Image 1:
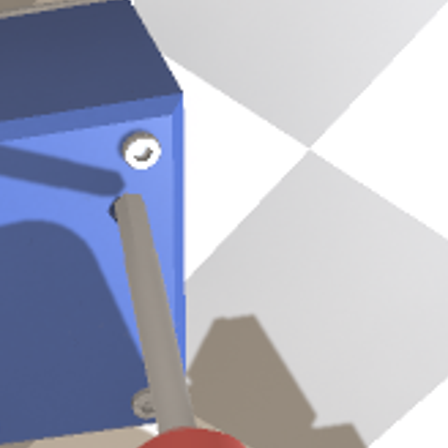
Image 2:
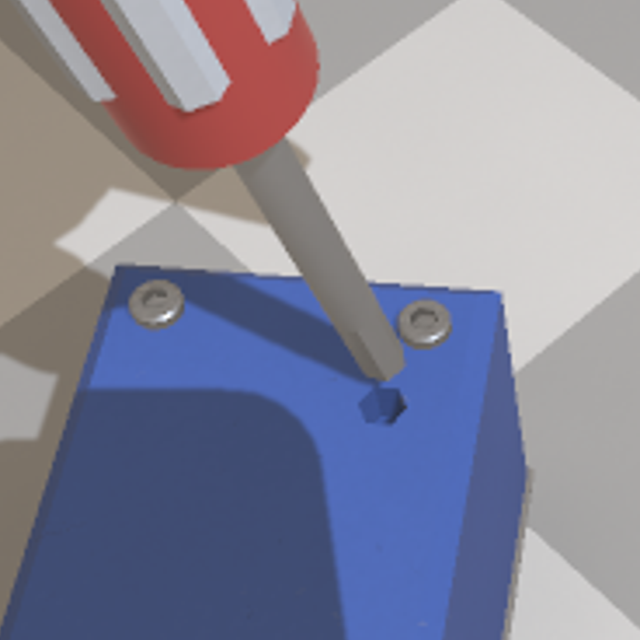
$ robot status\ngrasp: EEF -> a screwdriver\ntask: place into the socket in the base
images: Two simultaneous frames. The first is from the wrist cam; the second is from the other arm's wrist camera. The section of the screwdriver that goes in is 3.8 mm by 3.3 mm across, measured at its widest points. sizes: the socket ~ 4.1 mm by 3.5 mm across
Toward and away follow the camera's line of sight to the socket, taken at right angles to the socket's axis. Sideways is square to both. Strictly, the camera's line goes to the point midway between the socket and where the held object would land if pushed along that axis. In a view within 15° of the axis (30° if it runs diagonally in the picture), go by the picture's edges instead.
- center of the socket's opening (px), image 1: (123, 209)
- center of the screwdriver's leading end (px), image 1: (129, 203)
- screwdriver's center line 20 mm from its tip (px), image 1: (153, 318)
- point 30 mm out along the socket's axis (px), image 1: (181, 347)
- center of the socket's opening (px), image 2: (382, 405)
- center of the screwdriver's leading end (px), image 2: (384, 361)
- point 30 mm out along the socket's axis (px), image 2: (319, 167)
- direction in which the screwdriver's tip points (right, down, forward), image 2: [0.07, 0.38, 0.92]
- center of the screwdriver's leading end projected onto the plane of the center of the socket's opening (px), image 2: (389, 381)
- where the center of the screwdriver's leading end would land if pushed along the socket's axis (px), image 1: (124, 191)
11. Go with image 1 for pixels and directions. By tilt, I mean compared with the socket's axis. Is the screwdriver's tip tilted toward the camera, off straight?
Yes.
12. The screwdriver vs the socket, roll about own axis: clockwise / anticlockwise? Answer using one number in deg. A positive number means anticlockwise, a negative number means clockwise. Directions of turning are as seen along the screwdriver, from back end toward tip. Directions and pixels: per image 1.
-13
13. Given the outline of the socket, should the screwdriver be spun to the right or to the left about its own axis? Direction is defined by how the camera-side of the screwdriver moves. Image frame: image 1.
left
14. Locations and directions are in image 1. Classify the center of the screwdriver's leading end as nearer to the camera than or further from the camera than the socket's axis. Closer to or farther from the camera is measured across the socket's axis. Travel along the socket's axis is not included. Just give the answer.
nearer
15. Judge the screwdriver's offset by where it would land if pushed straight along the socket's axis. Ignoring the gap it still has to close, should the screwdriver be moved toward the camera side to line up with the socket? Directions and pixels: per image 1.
No
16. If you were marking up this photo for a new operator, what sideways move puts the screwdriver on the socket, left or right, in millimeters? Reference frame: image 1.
Left, 1 mm
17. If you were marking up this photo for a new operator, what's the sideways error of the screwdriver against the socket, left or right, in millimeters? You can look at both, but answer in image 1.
Right, 1 mm
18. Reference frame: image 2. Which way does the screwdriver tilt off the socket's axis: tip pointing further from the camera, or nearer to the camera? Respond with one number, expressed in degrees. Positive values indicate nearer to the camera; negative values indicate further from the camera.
-8
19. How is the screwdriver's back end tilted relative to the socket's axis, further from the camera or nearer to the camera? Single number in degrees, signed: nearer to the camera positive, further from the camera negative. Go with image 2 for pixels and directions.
8
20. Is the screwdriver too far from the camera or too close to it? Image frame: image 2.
Too far from the camera, by 2 mm.
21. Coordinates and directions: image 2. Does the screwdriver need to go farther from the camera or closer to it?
Closer to the camera, by 2 mm.
